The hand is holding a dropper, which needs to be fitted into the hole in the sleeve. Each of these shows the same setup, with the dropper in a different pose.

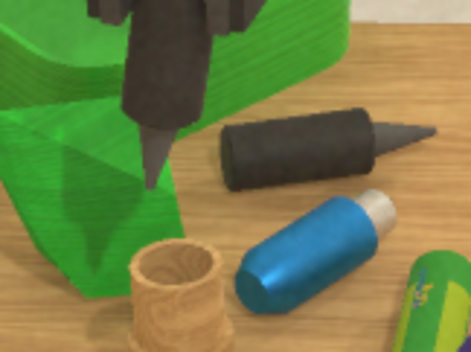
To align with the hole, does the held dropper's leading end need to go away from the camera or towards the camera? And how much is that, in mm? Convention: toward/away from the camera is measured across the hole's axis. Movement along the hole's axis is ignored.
Towards, 2.3 mm
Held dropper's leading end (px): (149, 188)
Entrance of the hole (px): (175, 263)
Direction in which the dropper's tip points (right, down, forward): [-0.06, 0.81, 0.59]
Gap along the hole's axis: 21.5 mm

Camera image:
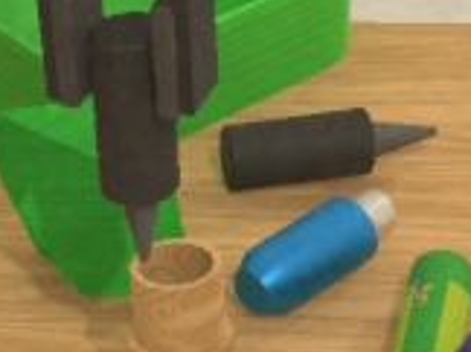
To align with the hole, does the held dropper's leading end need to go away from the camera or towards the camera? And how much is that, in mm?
Towards, 3.2 mm
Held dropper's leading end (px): (144, 259)
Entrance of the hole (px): (175, 263)
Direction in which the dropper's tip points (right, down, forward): [0.12, 0.79, 0.60]
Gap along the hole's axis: 0.2 mm

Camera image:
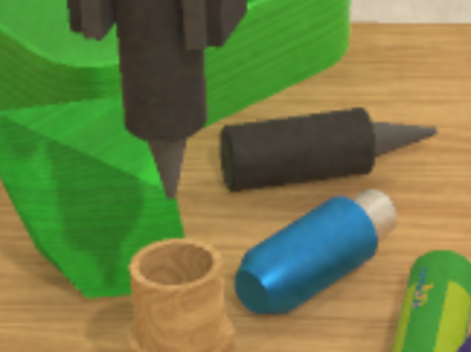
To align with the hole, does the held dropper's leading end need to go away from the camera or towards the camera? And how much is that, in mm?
0.0 mm
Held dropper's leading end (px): (171, 196)
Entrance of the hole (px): (175, 263)
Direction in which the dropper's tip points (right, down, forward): [0.14, 0.77, 0.63]
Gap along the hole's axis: 20.0 mm

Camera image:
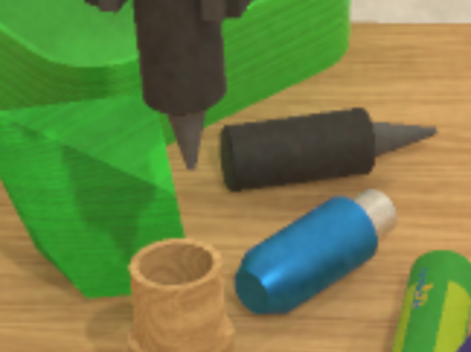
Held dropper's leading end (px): (191, 167)
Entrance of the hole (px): (175, 263)
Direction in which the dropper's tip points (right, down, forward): [0.17, 0.74, 0.65]
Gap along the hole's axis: 27.7 mm
